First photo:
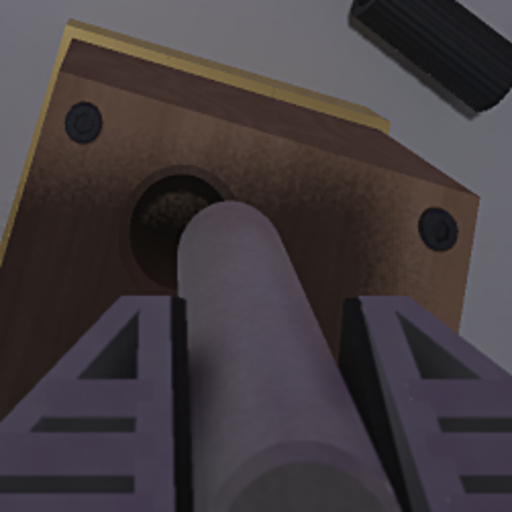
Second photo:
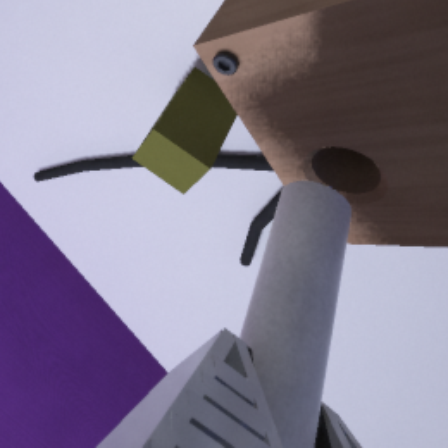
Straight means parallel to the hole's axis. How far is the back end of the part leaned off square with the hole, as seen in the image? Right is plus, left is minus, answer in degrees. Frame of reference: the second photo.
2°
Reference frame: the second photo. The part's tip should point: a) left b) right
b
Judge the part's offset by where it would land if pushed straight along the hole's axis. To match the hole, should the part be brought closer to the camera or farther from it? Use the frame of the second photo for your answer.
Farther
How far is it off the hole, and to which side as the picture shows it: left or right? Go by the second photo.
4 mm to the left
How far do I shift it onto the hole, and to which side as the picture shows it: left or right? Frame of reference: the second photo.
4 mm to the right
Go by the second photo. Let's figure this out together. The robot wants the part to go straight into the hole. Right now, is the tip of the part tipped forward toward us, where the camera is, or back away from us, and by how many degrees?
Forward toward us, 3 degrees.
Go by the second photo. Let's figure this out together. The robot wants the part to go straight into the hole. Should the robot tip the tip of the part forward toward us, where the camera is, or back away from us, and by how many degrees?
Back away from us, 3 degrees.
